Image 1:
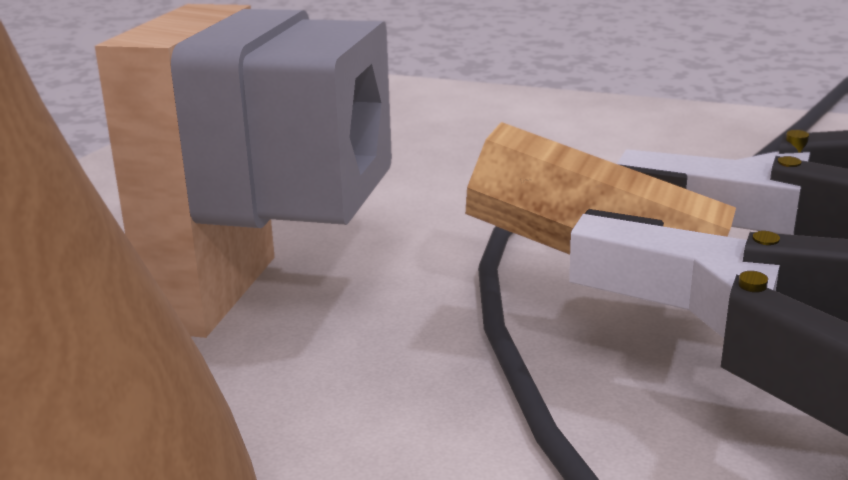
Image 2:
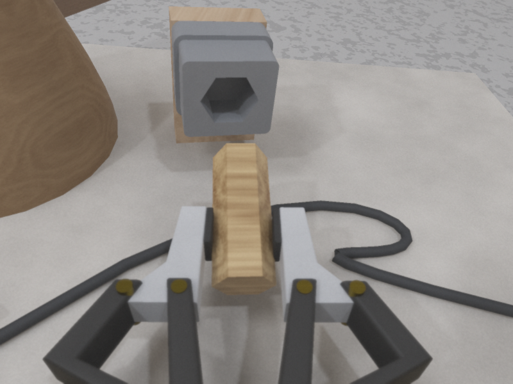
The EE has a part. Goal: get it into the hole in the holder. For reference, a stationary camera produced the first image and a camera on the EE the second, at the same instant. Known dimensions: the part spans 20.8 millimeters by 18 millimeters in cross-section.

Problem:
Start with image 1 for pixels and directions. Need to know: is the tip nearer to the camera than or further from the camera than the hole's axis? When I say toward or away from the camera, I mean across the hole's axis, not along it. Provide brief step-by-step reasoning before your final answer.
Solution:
Image 1: tip at (483, 168), hole at (366, 119)
Image 2: tip at (240, 157), hole at (229, 100)
Let g be the gap along the axis, d the offset away from image 1's camera, and s the offset downward in image 1
s ≈ 9.0 mm
In image 1 it looks 25.0 mm out along the axis: 0.96 g + 0.28 d - 0.01 s = 25.0
In image 2 it looks -2.4 mm across the axis (right is positive): 0.8 d - 0.6 s = -2.4
Solving: g = 25.0 mm, d = 3.7 mm
Answer: further

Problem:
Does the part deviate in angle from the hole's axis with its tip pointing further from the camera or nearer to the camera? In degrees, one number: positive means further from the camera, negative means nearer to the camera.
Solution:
+2

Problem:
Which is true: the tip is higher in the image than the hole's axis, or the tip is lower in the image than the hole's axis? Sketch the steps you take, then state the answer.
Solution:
Tip at (483, 168), hole at (366, 119)
Gap along the axis ≈ 25.0 mm
Pushed straight in, it lands at (369, 161)
Its miss has a component of 42.1 px toward the bottom of the picture
Scale that way ≈ 4.69 px/mm
Offset = 42.1 / 4.69 = 9.0 mm
Answer: lower

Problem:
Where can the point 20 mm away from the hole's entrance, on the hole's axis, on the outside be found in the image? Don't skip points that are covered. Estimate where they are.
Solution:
(458, 123)

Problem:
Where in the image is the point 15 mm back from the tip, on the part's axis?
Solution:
(549, 193)

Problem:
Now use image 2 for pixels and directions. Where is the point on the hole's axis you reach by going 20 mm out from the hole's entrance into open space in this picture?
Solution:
(238, 129)

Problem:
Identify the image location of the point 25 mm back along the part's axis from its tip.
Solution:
(242, 215)

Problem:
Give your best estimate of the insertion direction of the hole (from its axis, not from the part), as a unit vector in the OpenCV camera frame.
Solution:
[-0.21, -0.69, 0.70]

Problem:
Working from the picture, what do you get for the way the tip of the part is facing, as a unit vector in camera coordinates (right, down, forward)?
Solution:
[-0.05, -0.86, 0.51]

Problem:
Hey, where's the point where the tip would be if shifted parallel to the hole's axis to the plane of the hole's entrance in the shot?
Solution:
(229, 120)

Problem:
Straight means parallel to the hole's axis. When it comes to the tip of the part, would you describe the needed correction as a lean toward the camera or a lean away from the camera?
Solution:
Away

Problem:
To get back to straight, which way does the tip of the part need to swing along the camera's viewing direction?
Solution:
Away from the camera

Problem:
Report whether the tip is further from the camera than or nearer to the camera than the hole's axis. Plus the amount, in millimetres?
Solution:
9.4 mm further

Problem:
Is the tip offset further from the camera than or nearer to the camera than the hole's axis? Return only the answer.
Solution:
further
